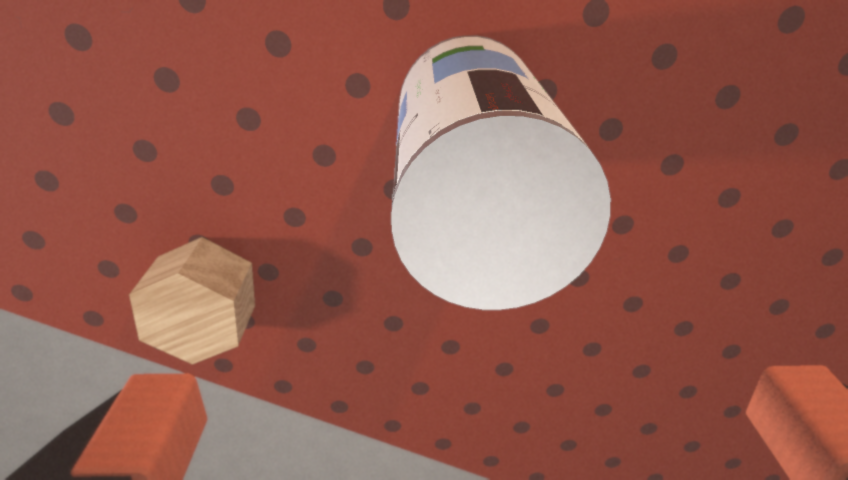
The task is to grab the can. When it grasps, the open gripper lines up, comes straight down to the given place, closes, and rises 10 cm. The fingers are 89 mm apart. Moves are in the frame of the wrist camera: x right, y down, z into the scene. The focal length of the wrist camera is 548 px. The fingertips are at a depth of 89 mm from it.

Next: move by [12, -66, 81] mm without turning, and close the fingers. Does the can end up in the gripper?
No.

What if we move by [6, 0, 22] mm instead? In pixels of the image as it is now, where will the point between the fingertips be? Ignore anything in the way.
[496, 363]

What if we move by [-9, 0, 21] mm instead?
[421, 361]
